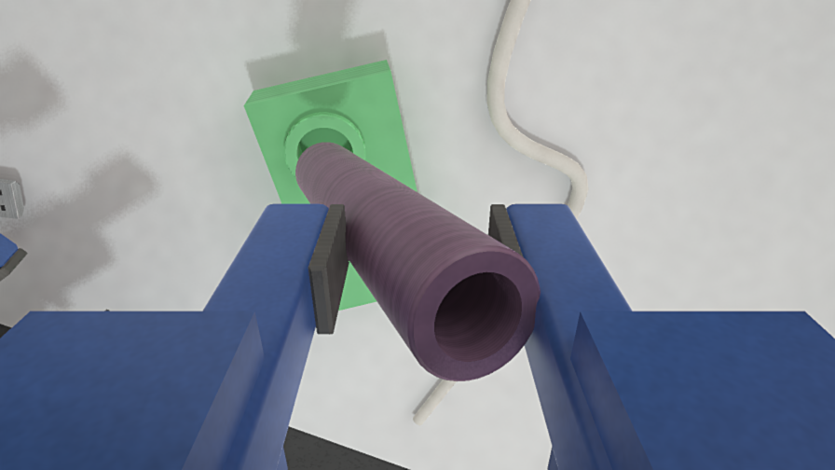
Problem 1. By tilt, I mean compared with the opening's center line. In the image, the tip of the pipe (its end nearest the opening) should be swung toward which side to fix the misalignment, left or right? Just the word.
right
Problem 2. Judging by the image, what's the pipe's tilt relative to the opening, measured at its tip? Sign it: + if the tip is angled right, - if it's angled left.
-12°
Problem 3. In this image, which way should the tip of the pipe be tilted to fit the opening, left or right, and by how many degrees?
Right, 12 degrees
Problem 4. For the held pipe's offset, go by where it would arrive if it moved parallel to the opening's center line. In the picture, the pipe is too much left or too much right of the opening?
Too much right
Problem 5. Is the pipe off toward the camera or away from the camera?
toward the camera
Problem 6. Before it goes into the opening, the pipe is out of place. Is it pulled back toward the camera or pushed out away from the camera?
Pulled back
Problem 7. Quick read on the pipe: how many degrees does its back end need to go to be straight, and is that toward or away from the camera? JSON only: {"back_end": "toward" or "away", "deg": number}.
{"back_end": "away", "deg": 14}
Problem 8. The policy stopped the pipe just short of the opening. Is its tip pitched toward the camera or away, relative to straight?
Its tip is pitched away from the camera.
